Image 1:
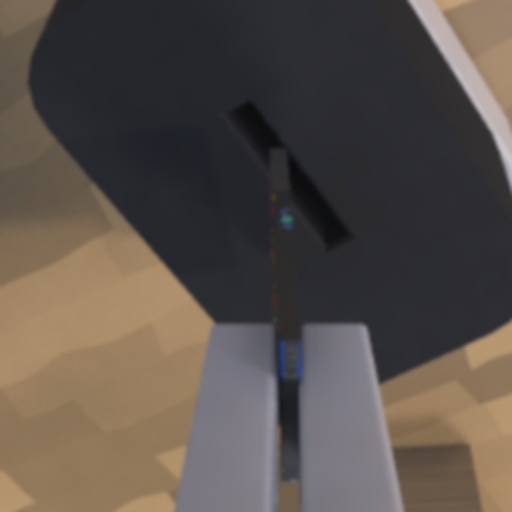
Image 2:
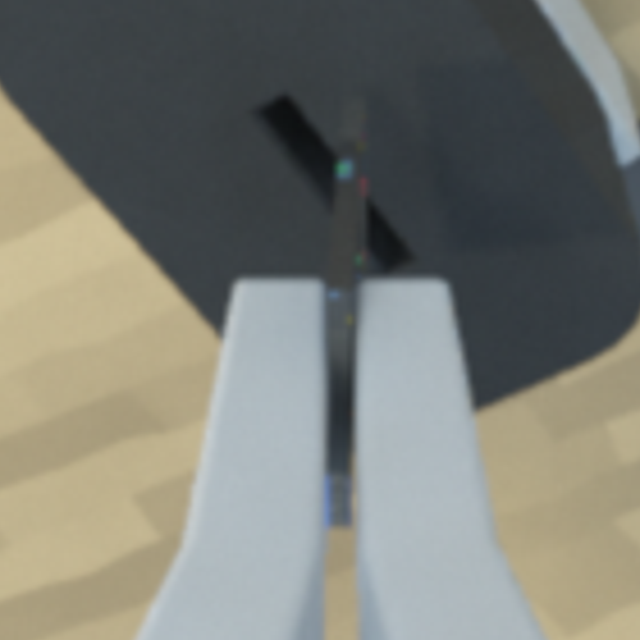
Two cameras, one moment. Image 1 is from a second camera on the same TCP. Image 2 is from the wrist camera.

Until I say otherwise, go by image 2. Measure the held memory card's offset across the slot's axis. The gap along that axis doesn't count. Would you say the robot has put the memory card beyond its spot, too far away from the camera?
No

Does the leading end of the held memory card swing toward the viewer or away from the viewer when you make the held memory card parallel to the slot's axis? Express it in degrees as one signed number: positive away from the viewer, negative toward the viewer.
-6

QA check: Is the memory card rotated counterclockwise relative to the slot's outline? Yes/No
No

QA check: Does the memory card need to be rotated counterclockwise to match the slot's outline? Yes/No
Yes

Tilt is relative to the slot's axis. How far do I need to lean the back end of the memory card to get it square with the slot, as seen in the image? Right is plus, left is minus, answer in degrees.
3°

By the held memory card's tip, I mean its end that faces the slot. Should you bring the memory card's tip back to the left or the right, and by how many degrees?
The left, 3°

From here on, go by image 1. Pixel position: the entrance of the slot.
[289, 178]

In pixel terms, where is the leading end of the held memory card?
[278, 218]

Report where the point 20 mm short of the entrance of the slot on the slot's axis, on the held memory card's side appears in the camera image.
[290, 271]

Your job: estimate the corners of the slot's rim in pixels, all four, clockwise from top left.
[225, 116], [250, 102], [350, 236], [326, 248]

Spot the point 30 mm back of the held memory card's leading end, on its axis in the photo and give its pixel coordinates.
[289, 401]

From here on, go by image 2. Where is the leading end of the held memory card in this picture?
[354, 201]

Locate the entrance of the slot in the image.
[339, 190]

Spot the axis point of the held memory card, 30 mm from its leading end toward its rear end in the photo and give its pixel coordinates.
[340, 399]

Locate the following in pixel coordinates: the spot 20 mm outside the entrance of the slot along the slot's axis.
[339, 324]

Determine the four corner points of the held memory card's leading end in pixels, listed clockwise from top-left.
[344, 96], [366, 96], [364, 300], [344, 299]

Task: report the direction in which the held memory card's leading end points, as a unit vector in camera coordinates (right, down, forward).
[0.05, -0.39, 0.92]

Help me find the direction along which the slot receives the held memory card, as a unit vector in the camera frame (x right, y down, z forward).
[0.00, -0.49, 0.87]

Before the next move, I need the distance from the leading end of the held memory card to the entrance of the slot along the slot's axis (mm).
5.3 mm

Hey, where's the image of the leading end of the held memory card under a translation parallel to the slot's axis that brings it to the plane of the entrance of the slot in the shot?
[354, 169]

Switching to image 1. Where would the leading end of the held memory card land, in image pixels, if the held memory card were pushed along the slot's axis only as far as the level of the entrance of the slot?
[278, 195]
